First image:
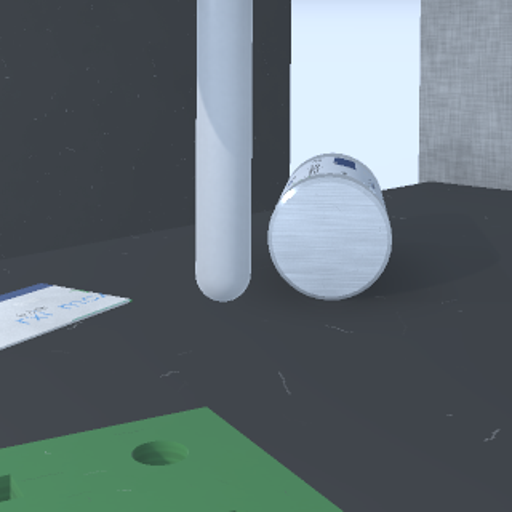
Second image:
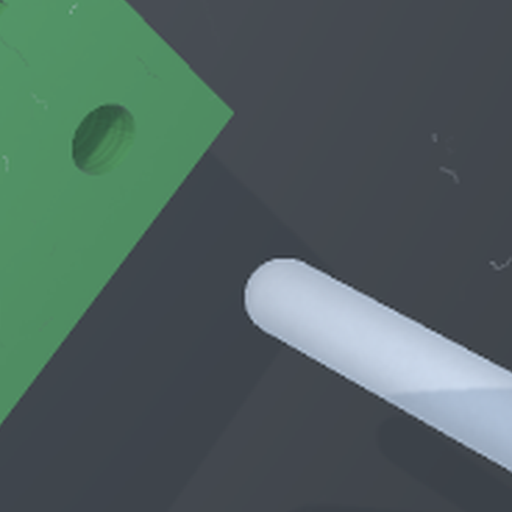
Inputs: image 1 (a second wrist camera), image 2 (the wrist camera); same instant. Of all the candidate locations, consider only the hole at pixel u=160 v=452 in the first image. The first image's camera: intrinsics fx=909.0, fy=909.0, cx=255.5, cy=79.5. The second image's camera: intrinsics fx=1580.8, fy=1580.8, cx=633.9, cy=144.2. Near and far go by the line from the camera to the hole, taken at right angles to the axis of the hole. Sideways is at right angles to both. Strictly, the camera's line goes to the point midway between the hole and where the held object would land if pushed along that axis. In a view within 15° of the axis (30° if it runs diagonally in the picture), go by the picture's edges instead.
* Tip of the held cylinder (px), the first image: (222, 300)
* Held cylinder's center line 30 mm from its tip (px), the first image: (224, 71)
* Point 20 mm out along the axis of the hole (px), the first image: (160, 301)
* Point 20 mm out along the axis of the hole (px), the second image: (243, 213)
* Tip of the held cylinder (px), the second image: (258, 282)
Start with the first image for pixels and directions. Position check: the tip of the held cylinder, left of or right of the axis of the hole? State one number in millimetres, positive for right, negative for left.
8
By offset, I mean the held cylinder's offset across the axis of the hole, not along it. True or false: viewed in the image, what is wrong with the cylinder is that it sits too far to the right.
True
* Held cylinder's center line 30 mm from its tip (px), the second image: (500, 415)
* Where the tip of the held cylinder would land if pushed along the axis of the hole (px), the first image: (222, 452)
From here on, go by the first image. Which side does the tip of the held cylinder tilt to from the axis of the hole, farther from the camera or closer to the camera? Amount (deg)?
0°
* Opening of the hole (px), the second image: (104, 139)
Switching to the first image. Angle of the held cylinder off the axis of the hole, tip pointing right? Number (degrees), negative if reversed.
0
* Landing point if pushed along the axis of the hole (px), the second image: (120, 205)
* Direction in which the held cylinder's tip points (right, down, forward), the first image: [-0.01, 1.00, 0.02]
